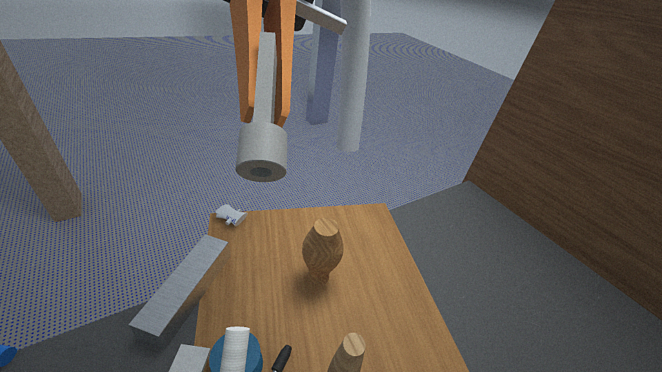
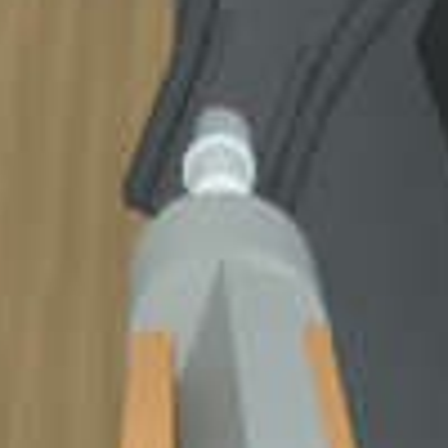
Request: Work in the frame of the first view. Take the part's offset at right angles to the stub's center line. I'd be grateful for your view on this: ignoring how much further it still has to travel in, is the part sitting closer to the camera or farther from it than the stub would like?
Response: closer
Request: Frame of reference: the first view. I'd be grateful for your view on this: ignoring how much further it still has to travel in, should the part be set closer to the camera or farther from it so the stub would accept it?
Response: farther
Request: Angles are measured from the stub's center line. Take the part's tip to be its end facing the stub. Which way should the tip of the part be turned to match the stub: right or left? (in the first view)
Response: Left
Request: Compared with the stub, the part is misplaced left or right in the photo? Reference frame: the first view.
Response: Right
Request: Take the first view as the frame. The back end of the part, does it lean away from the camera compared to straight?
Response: Yes
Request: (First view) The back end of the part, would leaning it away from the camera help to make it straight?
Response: No
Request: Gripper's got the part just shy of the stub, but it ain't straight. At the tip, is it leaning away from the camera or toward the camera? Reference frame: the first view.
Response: Toward
